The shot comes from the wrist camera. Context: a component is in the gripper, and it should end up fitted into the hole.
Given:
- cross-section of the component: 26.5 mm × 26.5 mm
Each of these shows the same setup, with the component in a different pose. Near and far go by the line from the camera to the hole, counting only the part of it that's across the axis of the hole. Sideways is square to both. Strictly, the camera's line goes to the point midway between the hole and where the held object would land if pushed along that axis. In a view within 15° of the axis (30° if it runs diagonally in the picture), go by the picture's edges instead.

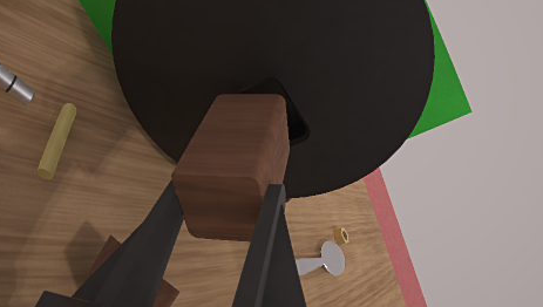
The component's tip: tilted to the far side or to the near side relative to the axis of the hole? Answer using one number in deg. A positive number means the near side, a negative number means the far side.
0

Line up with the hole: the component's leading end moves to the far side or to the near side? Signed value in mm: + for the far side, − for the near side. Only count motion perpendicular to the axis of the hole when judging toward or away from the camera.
1.8

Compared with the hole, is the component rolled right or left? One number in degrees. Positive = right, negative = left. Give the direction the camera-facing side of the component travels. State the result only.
26

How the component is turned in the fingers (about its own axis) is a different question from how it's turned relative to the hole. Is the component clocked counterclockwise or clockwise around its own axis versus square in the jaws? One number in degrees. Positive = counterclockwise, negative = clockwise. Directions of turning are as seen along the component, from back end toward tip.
0
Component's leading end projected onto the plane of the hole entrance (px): (257, 115)

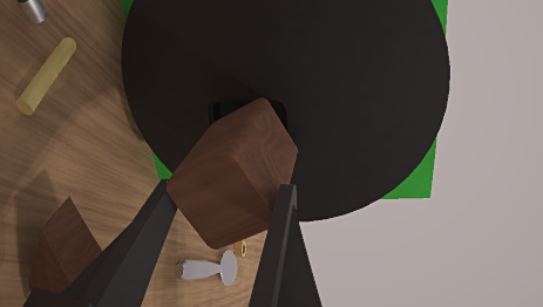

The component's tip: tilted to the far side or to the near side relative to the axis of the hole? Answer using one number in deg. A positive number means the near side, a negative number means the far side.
-6

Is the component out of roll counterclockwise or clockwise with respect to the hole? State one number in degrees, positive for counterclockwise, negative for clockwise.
27

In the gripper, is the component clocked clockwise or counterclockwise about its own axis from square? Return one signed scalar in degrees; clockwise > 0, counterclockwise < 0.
-27
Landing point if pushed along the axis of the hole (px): (255, 136)

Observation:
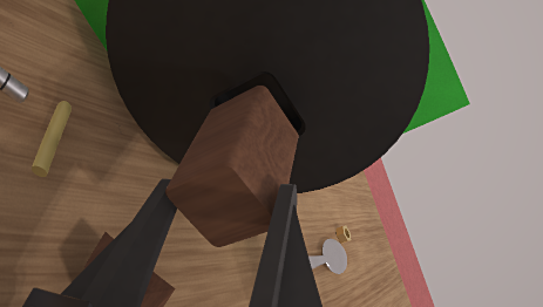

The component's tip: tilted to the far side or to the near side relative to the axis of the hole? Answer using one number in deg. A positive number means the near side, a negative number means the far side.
0

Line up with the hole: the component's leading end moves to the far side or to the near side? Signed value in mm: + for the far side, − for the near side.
0.6

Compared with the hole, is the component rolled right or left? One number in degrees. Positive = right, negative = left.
0

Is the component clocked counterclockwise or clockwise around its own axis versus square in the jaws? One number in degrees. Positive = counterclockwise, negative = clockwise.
27
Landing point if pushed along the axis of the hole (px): (257, 115)

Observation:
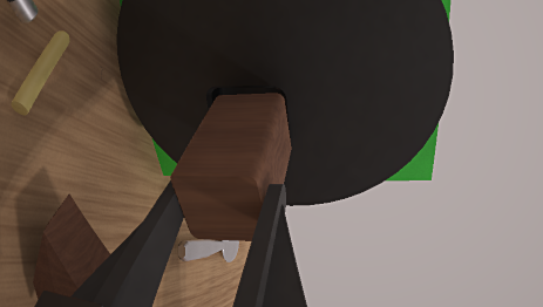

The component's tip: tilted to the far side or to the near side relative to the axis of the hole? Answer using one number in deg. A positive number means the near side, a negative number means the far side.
-1

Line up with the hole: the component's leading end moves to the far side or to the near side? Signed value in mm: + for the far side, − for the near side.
1.5

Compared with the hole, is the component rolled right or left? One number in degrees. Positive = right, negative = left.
-2

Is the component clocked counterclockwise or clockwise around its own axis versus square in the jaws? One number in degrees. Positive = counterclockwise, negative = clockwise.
2
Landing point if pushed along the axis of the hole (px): (255, 120)

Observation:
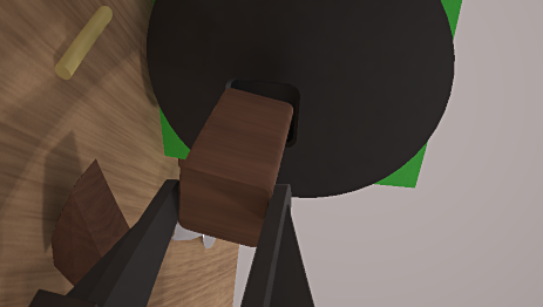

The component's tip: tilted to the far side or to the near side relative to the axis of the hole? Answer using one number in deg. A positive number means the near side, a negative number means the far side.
0

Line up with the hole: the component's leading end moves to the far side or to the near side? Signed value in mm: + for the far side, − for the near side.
5.1

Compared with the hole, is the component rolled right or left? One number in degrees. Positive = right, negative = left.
9

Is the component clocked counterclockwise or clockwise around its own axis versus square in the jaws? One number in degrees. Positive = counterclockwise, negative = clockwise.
-17
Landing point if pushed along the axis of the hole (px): (262, 103)

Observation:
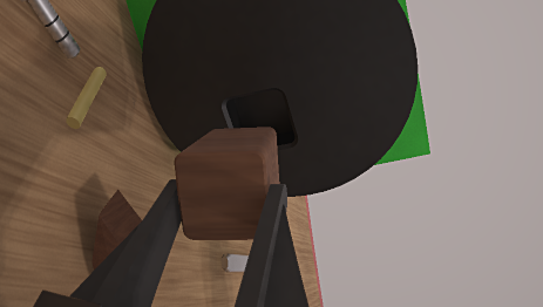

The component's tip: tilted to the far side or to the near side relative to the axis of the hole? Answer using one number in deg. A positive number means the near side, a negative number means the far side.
-19

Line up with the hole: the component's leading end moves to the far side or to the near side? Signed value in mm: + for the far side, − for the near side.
0.2

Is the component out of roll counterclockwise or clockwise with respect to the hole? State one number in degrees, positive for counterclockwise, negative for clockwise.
-11

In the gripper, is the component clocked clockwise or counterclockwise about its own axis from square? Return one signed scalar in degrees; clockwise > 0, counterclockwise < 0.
-2
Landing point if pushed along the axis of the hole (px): (259, 122)

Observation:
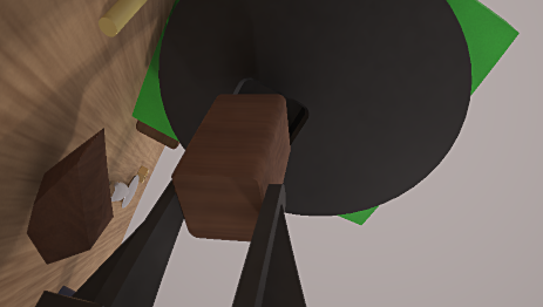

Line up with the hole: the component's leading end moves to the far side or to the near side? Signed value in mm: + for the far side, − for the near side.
4.9

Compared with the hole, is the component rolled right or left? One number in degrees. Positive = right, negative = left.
-32

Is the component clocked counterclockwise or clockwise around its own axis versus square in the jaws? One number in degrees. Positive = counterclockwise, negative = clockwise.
0
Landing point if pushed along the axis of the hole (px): (259, 109)

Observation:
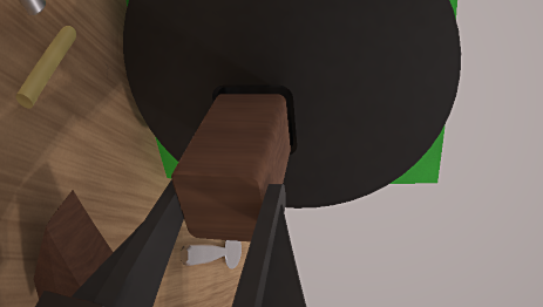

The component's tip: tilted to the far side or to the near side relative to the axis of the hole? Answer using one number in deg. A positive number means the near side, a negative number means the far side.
0

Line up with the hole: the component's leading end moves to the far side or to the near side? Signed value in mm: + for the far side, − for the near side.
0.0

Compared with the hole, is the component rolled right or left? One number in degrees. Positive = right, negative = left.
0

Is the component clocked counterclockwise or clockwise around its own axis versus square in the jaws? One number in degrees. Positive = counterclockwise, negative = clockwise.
0
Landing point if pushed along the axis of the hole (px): (254, 121)
